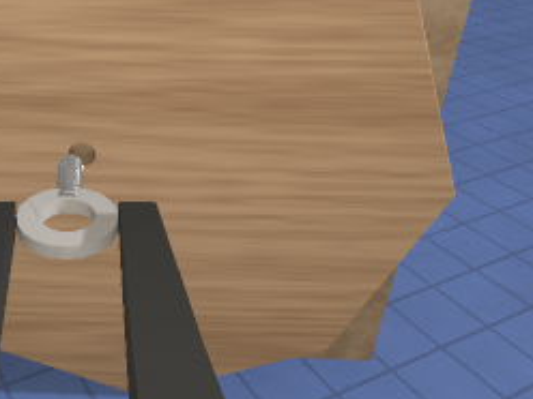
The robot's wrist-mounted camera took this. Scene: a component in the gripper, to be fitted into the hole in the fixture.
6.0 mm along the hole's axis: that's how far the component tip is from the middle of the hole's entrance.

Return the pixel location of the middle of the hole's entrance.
[81, 154]
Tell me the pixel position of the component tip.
[70, 164]
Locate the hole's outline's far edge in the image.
[80, 166]
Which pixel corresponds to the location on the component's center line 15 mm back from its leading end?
[68, 206]
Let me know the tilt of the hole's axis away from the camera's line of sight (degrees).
29.8
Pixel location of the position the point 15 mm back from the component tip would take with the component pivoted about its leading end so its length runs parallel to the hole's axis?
[64, 206]
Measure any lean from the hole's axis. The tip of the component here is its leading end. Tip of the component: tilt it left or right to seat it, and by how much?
Right by 2.6°
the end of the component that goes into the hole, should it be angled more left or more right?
right
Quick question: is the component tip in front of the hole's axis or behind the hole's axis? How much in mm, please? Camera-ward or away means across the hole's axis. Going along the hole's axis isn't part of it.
0.8 mm in front
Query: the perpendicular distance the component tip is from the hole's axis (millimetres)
2.3
